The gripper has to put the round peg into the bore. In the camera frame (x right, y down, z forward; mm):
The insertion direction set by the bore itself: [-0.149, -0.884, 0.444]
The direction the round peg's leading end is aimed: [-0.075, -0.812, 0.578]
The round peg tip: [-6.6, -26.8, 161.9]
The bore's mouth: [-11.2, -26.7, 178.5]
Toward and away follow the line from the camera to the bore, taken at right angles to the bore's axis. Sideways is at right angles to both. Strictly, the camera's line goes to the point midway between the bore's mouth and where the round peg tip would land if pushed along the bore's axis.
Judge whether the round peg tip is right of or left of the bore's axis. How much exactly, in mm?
4.1 mm right
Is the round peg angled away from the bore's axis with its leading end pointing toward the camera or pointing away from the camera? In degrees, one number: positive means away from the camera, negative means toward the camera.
9
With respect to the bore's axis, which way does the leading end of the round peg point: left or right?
Right
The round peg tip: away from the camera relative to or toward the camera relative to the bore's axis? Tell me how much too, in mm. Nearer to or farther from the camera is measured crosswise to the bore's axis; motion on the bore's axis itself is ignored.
14.8 mm toward
